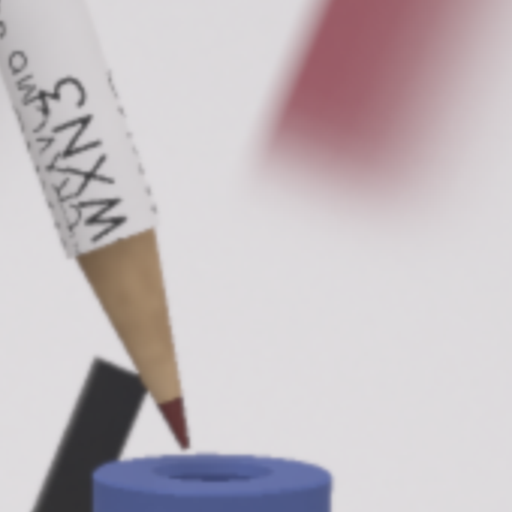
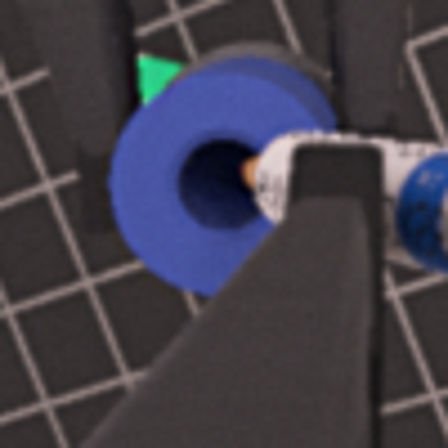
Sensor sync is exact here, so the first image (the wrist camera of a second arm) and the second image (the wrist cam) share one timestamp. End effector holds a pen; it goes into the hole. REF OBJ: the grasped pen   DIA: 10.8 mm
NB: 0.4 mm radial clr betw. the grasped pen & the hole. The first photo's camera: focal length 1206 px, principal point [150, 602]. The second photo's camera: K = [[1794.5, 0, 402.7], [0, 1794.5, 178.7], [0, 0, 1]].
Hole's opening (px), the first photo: [212, 471]
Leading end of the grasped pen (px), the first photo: [186, 448]
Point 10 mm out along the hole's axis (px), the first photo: [213, 383]
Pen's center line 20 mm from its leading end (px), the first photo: [126, 277]
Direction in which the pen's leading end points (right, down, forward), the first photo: [0.33, 0.90, 0.27]
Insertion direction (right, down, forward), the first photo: [0.00, 0.96, 0.27]
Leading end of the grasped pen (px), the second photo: [245, 169]
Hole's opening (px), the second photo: [223, 186]
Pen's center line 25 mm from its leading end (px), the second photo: [306, 182]
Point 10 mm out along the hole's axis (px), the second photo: [216, 196]
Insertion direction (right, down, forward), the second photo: [-0.02, -0.12, 0.99]
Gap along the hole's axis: 2.9 mm
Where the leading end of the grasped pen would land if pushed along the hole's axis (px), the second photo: [246, 167]
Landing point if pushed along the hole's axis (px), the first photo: [185, 473]

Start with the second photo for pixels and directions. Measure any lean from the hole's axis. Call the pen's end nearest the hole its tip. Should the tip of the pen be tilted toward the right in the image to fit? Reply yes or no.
yes

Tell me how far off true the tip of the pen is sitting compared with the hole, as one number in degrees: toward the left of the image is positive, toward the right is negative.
19.3°

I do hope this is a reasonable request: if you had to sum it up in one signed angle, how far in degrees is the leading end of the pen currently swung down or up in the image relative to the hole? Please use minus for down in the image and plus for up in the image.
-2.8°

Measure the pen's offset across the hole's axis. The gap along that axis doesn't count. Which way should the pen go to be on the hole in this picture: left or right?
left

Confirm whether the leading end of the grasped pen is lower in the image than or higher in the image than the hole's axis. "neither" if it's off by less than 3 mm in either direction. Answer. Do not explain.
neither

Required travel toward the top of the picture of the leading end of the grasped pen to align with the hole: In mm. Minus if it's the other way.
-2.3

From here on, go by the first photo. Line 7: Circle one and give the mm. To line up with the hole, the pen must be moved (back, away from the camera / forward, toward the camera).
Back, away from the camera, 2.2 mm

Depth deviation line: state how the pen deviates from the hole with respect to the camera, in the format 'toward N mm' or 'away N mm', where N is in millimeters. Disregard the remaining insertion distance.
toward 2.2 mm
